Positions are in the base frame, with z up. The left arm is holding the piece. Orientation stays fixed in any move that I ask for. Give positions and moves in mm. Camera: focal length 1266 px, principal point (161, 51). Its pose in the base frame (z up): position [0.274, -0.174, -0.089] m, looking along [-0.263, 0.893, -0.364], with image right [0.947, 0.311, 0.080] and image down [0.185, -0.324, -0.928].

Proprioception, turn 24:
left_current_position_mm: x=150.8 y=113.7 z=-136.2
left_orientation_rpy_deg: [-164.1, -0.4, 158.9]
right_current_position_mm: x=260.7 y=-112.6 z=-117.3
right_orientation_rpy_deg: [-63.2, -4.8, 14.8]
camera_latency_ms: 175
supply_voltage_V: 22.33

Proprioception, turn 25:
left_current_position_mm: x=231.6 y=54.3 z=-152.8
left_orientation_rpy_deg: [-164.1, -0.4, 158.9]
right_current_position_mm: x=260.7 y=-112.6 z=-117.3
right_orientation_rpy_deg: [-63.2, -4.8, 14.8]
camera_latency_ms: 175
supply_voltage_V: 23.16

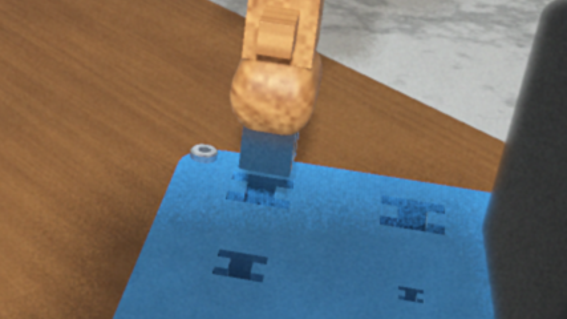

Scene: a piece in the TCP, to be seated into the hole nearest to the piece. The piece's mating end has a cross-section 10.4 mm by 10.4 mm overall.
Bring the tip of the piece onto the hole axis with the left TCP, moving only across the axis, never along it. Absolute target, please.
x=228.2 y=56.3 z=-152.8
